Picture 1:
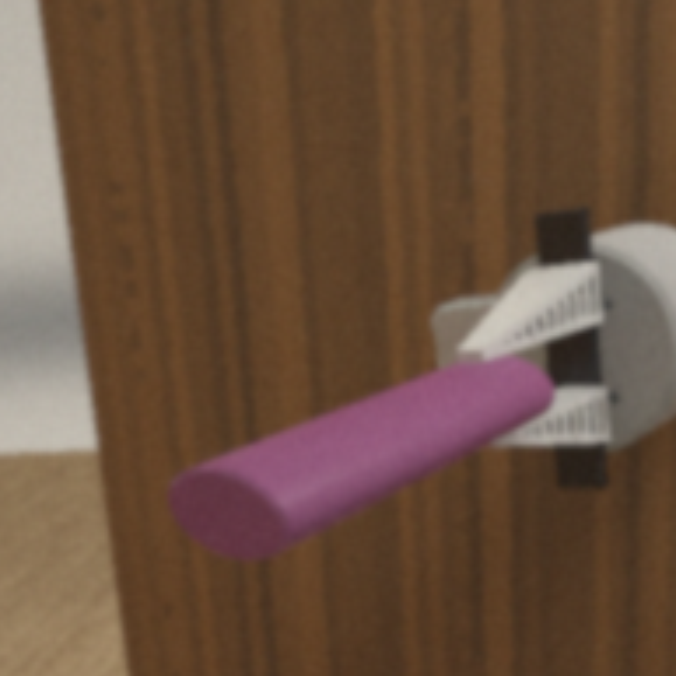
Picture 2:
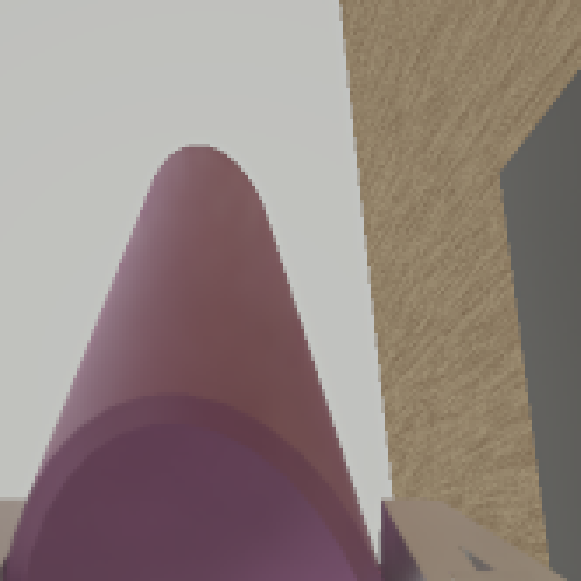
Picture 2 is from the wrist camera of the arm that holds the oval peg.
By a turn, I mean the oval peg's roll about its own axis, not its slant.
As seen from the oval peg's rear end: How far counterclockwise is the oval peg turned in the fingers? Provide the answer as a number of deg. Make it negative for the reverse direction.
10
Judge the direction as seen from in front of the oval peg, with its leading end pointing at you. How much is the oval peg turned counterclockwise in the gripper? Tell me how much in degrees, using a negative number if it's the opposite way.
-10
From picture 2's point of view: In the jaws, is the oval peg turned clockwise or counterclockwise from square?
counterclockwise
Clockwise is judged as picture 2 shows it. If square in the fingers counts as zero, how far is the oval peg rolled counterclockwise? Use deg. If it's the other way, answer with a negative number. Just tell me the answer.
10
